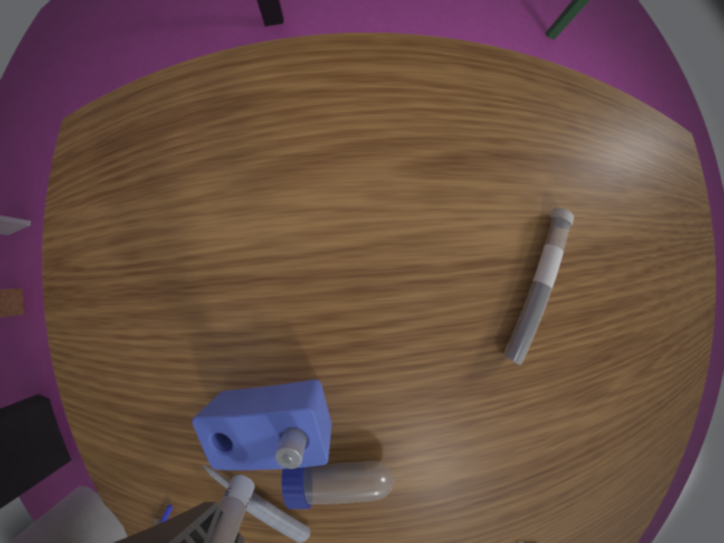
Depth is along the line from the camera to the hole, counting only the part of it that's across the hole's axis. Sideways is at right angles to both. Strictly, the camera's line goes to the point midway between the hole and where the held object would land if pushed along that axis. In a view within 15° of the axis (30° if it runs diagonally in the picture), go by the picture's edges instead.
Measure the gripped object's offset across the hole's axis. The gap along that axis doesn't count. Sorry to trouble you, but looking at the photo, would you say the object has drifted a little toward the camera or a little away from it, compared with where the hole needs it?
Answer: away
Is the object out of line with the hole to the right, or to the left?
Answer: right
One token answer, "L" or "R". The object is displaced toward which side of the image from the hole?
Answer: R
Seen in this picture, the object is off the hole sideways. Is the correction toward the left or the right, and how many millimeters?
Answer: Toward the left, 17.6 mm
